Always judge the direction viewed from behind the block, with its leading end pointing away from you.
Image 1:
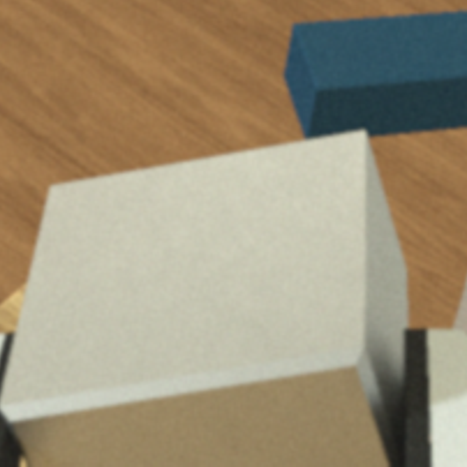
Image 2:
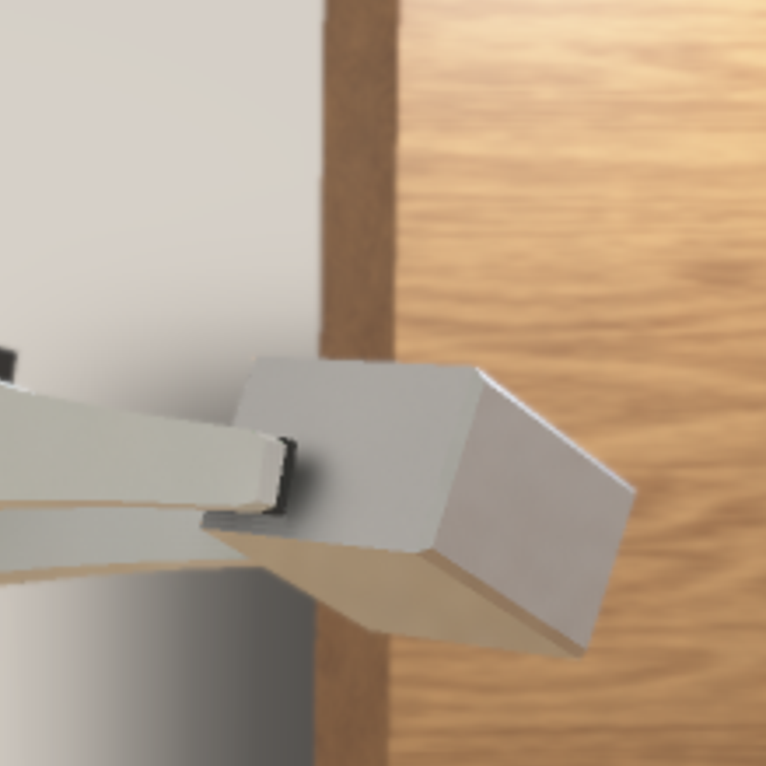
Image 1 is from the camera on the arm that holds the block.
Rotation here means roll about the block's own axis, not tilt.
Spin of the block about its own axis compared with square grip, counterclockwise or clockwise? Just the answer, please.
Counterclockwise
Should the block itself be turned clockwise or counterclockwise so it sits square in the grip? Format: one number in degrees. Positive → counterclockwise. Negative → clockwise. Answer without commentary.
-12.1
